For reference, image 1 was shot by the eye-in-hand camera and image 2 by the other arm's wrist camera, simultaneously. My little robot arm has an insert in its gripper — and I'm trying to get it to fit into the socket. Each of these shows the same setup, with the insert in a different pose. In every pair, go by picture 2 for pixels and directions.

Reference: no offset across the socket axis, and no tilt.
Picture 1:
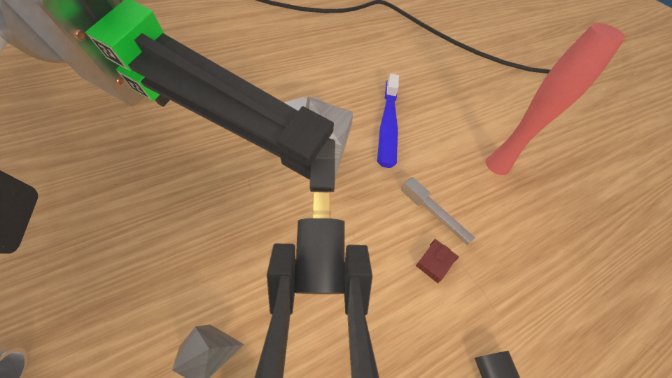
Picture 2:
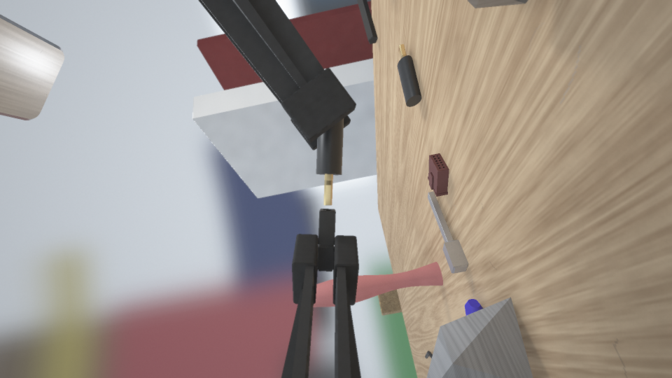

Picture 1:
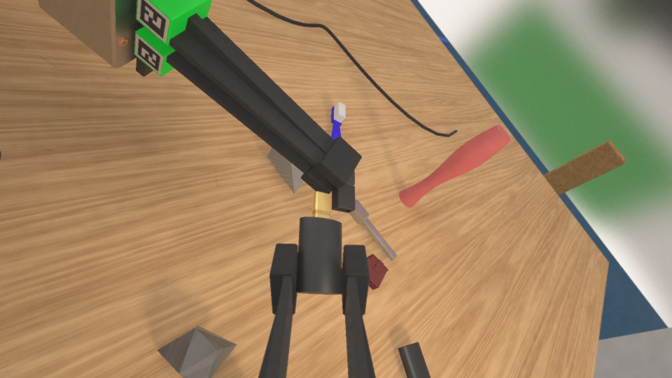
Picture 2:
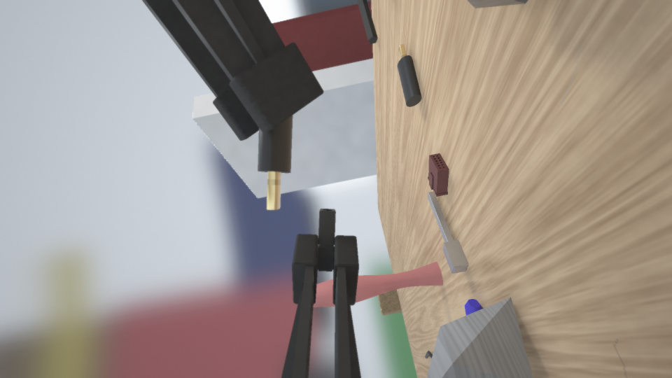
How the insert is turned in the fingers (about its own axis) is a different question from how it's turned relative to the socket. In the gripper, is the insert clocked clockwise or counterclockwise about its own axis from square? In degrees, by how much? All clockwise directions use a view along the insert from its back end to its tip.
30.4° clockwise
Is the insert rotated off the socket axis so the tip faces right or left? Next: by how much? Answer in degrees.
0.0°
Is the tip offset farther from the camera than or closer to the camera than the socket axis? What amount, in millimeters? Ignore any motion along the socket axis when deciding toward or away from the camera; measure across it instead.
23.3 mm closer
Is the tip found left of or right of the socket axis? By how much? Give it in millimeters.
21.5 mm left
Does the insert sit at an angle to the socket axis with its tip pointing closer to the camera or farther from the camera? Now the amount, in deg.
0.0°

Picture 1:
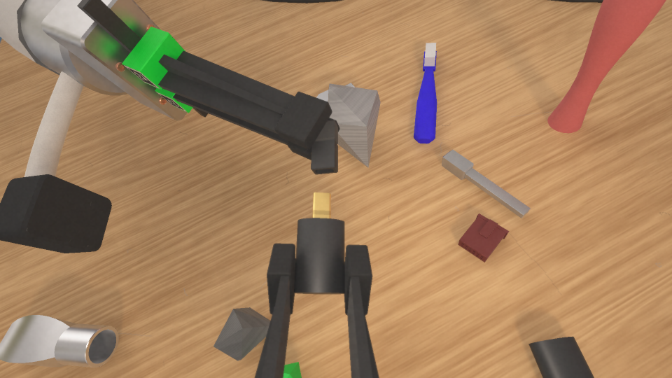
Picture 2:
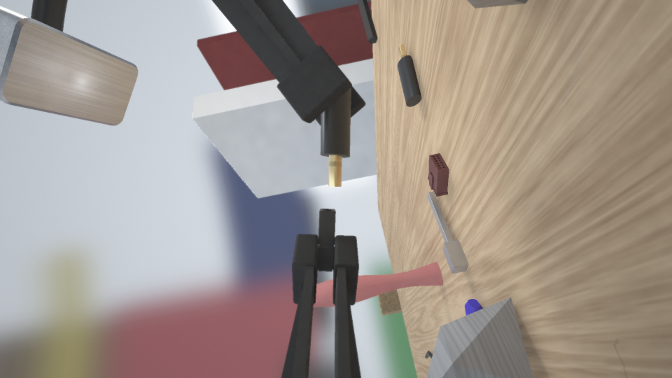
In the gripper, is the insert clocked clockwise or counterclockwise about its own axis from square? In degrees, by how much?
3.8° clockwise
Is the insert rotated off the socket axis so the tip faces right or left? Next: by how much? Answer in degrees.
1.2° right
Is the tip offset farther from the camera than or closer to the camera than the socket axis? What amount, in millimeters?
1.8 mm closer
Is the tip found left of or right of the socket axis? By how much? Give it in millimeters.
2.9 mm right
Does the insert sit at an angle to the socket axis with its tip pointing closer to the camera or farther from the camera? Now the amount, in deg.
0.1° farther

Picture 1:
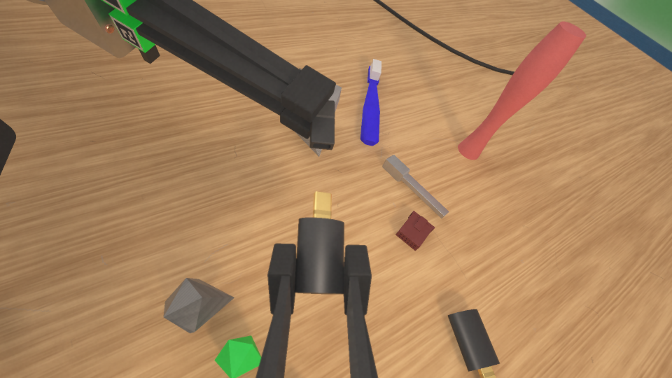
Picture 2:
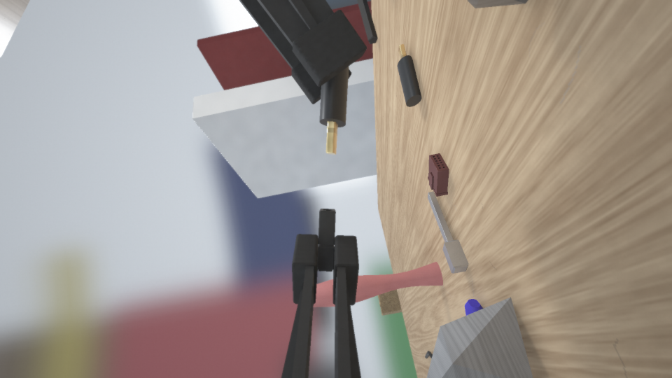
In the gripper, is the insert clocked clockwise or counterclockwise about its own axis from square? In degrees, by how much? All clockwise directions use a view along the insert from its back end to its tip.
16.0° clockwise
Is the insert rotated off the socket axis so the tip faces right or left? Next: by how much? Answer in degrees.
1.0° left
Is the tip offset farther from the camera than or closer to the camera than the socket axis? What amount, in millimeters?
1.1 mm farther
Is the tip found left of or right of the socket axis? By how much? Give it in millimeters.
0.6 mm right
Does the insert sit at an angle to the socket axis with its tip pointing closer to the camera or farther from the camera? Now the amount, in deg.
0.4° farther

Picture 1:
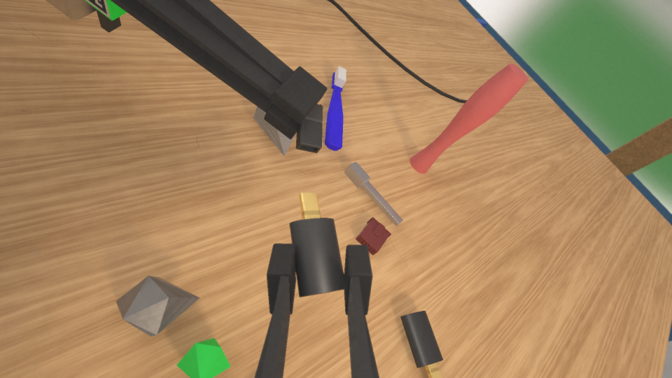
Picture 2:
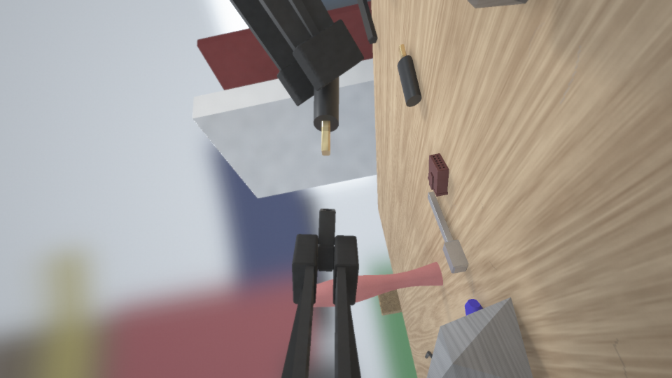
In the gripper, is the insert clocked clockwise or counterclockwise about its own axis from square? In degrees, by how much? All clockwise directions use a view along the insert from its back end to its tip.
22.6° clockwise
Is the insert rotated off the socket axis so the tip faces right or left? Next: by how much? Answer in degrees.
1.5° right
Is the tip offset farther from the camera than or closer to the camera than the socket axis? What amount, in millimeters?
0.1 mm closer
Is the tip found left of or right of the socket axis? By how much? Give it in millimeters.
1.7 mm left
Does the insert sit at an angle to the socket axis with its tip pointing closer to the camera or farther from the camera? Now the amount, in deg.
10.9° closer
